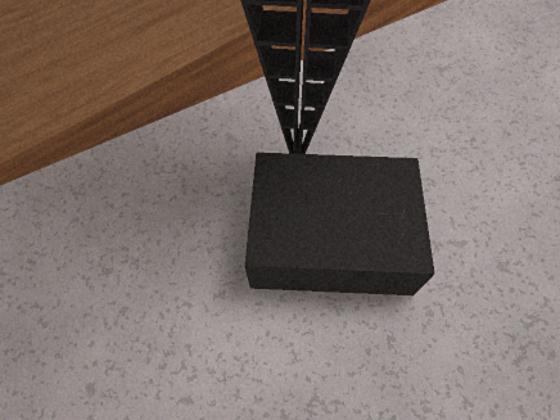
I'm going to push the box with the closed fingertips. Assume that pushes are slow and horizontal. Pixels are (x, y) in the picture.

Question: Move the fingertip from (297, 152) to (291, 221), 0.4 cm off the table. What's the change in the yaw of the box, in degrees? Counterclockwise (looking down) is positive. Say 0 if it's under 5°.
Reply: 22
